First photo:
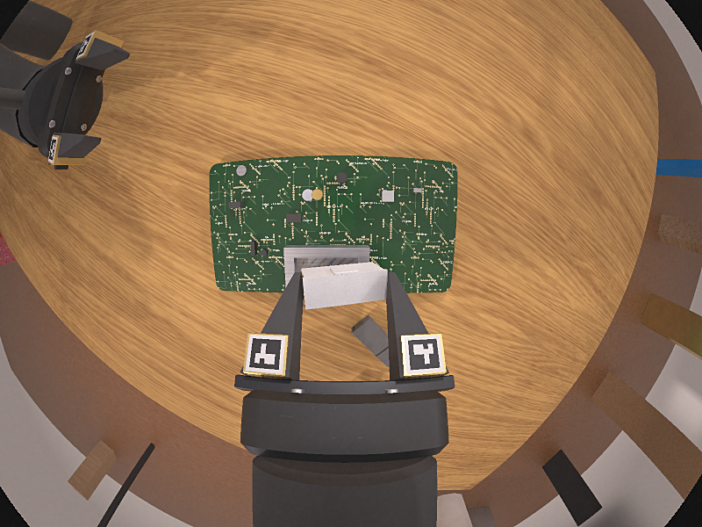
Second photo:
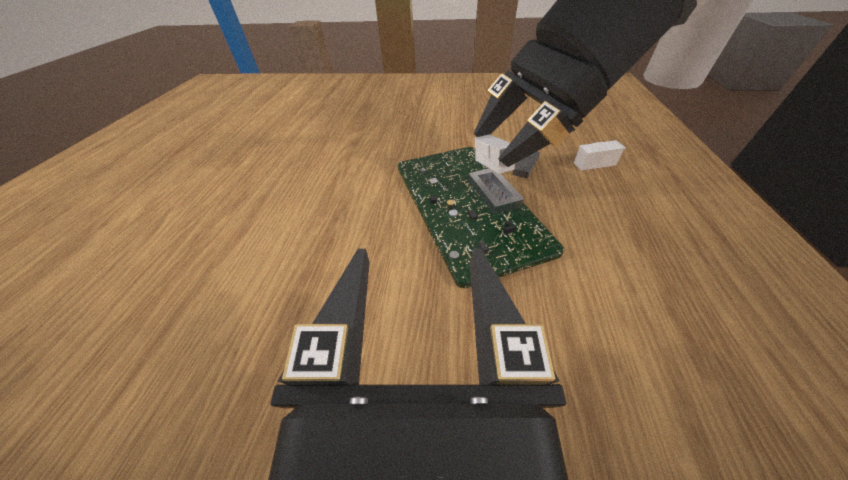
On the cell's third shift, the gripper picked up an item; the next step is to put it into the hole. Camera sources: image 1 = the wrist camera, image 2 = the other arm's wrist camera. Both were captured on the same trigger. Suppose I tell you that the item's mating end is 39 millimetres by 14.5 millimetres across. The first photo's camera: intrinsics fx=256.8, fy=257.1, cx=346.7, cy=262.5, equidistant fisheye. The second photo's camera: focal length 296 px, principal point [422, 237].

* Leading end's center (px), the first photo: [338, 278]
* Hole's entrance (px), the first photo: [326, 269]
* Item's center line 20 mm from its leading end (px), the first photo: [347, 289]
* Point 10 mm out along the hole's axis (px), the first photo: [325, 274]
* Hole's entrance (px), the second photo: [495, 185]
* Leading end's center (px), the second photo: [493, 164]
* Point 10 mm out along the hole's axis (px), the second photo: [496, 176]
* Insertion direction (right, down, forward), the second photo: [0.04, 0.68, 0.73]
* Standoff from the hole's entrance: 17 mm
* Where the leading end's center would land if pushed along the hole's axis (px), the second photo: [491, 180]
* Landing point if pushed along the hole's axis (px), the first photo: [339, 270]

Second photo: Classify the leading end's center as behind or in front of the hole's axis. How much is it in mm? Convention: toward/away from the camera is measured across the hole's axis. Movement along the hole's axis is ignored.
Behind, 6 mm

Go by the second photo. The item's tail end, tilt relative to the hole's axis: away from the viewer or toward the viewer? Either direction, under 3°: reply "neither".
Away

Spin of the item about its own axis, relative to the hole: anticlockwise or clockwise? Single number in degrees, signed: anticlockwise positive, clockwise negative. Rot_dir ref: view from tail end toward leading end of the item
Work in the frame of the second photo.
+2.4

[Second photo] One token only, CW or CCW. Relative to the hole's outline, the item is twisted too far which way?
CCW

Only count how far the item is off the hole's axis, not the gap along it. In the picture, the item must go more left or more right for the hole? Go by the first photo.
More left

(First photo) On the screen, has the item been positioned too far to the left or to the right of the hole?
It has been positioned too far to the right.
